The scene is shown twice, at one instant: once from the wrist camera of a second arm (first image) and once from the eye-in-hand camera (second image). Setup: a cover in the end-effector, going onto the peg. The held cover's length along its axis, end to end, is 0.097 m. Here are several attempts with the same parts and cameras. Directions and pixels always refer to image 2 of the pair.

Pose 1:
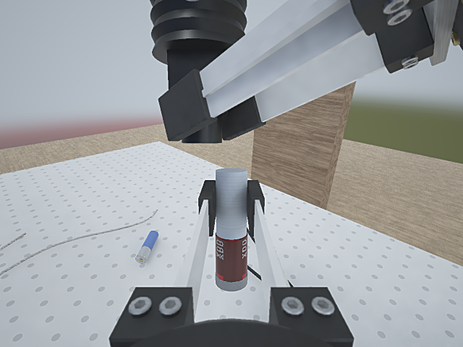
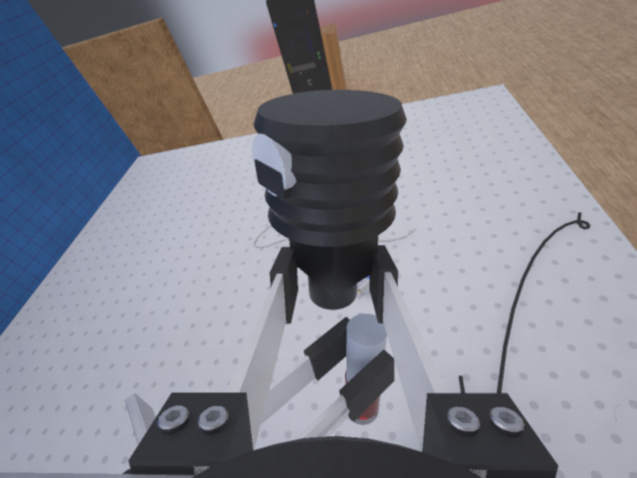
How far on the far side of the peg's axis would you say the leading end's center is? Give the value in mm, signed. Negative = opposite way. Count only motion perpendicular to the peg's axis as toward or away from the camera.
8
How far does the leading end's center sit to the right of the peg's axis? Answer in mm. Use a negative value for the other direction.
-19
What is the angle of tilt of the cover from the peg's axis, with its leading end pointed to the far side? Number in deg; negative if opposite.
0
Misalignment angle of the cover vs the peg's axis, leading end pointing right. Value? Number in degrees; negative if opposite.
0
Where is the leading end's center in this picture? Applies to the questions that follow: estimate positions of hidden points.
[332, 292]
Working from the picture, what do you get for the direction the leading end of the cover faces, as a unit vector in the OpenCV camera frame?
[0.04, 0.81, 0.58]

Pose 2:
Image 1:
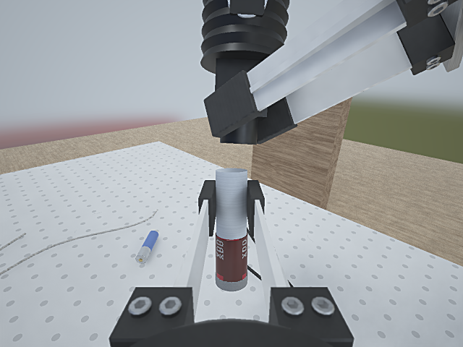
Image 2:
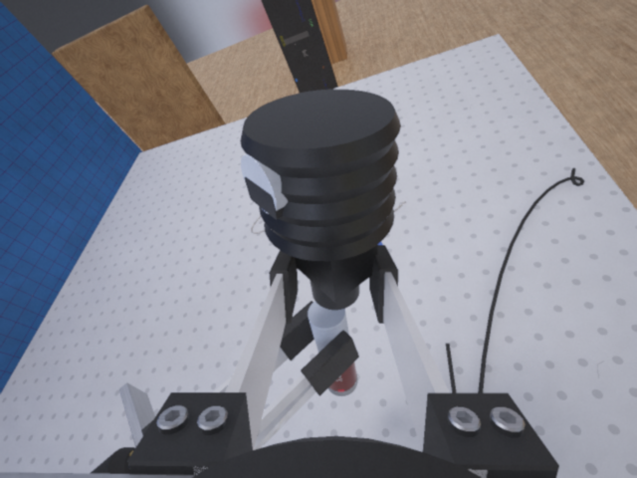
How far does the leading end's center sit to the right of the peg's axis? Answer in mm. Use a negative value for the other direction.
8
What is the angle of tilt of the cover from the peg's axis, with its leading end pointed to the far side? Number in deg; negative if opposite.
2
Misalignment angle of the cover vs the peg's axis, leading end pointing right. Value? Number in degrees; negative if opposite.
-3
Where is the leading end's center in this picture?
[335, 290]
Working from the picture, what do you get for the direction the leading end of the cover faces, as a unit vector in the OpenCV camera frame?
[0.10, 0.74, 0.66]
